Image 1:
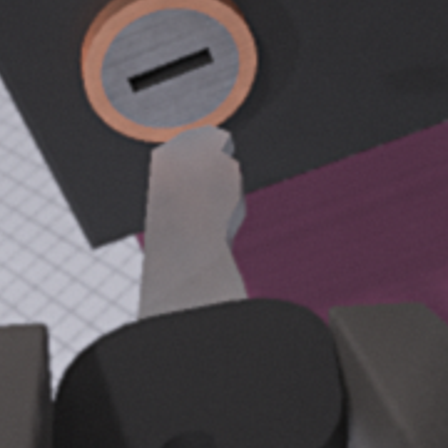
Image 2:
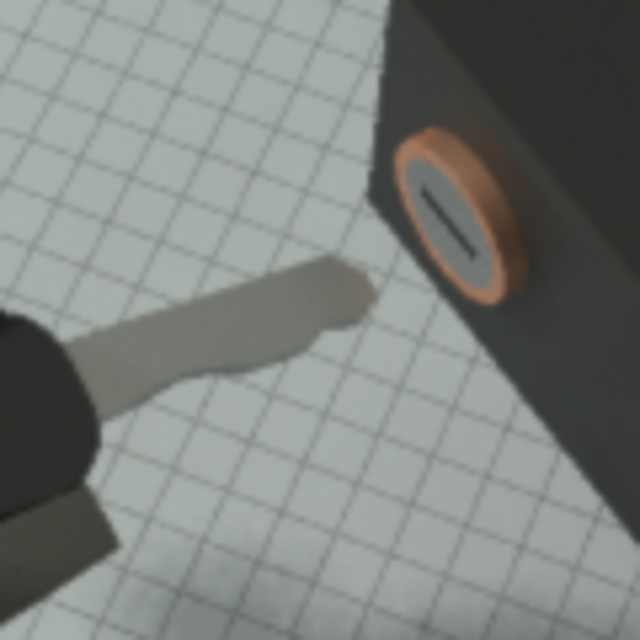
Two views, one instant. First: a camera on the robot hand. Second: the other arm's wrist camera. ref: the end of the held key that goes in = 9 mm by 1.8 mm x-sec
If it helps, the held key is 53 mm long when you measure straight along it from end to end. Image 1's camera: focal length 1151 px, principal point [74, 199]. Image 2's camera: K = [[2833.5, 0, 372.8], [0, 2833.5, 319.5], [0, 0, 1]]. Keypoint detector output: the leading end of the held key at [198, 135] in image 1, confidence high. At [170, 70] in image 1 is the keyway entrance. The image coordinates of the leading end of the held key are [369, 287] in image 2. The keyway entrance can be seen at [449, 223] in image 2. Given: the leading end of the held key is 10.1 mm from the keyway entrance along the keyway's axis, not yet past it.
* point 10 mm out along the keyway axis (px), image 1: [185, 122]
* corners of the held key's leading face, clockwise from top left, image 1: [183, 130], [209, 124], [213, 140], [187, 146]
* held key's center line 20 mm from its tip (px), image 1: [197, 238]
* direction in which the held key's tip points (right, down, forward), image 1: [0.10, -0.49, 0.87]
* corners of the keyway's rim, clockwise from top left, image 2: [423, 184], [477, 252], [475, 262], [421, 195]
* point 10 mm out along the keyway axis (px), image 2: [367, 271]
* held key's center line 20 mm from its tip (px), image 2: [193, 347]
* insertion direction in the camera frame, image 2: [0.82, -0.48, 0.31]
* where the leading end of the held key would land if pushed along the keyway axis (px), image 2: [451, 239]
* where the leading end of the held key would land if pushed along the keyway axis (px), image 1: [183, 83]
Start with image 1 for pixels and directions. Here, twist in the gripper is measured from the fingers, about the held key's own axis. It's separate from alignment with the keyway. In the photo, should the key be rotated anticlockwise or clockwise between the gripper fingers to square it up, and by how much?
It should be rotated 14° clockwise between the fingers.
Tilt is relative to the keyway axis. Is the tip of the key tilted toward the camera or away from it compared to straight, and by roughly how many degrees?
Away from the camera, 11°
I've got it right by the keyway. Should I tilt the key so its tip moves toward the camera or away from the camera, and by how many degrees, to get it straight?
Tip toward the camera, 11°
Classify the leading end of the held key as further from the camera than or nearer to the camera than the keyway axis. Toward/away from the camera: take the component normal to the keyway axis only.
further
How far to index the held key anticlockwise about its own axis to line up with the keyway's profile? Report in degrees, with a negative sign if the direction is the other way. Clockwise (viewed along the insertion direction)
+5
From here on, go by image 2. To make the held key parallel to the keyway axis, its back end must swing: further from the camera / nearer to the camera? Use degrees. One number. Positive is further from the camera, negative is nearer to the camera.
+8
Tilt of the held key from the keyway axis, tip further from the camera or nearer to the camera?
further
